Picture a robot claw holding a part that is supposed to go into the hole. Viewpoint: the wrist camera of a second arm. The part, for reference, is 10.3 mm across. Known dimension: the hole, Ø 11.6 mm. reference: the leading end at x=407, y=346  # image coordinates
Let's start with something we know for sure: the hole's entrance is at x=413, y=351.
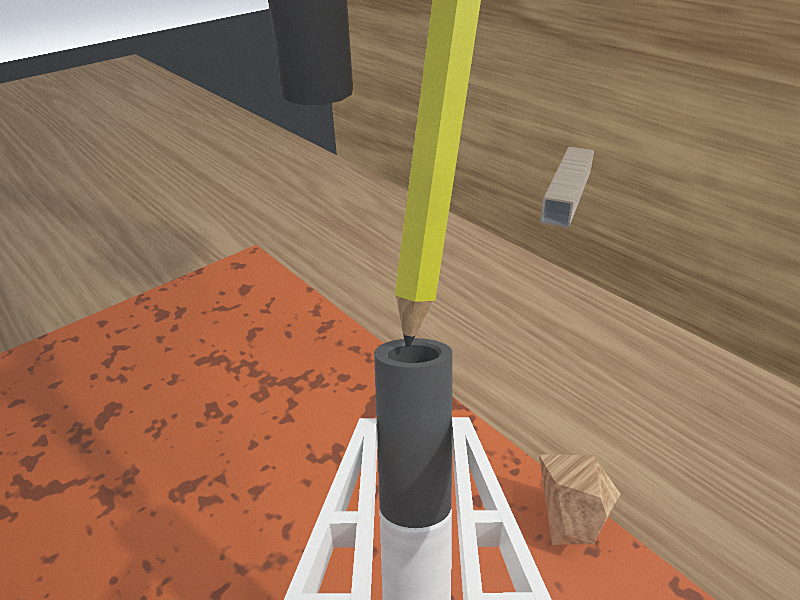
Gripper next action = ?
Tilt the part's back end 8 degrees left, pivoting on its leading end. Shift the part 1.2 mm right and 2.9 mm closer to the camera. Then guide it straight in.
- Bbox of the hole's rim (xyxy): [387, 342, 439, 361]
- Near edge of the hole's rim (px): x=413, y=361
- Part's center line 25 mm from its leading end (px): x=422, y=239
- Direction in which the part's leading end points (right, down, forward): [-0.13, 0.95, 0.30]

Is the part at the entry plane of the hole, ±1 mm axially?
Yes
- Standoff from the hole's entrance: 0.2 mm
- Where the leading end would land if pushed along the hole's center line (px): x=407, y=347
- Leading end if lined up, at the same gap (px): x=413, y=350
